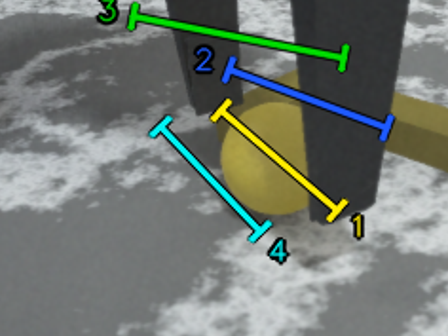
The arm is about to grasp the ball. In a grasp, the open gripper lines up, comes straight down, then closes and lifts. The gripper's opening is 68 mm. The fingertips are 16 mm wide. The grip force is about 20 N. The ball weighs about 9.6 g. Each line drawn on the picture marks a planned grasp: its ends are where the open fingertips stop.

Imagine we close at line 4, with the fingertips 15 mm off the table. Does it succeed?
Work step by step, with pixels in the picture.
Open fingertips: (160, 126) and (260, 231)
Way in: clear.
The fingers overlap it by 11 mm from their tips.
They only catch its edge, so the first finger pushes it aside.
Answer: No
